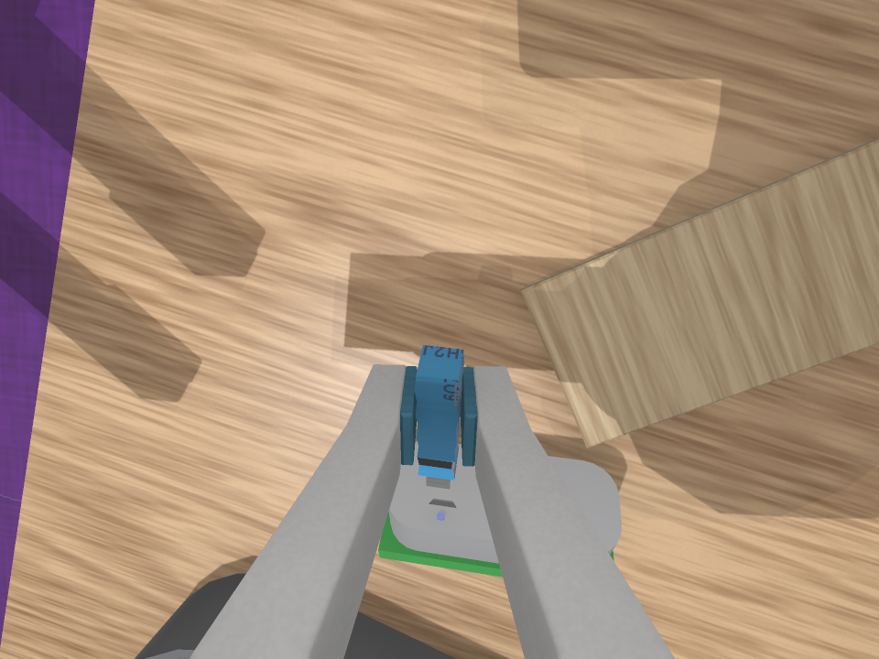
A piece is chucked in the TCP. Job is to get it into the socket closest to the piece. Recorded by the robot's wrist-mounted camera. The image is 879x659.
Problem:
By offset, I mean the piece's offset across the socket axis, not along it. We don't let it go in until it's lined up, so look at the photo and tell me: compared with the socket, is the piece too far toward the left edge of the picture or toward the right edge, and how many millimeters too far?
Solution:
Toward the left edge, 1.2 mm
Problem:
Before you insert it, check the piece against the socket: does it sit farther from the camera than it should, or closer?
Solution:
Farther
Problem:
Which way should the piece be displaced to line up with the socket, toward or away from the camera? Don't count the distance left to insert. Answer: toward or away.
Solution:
toward
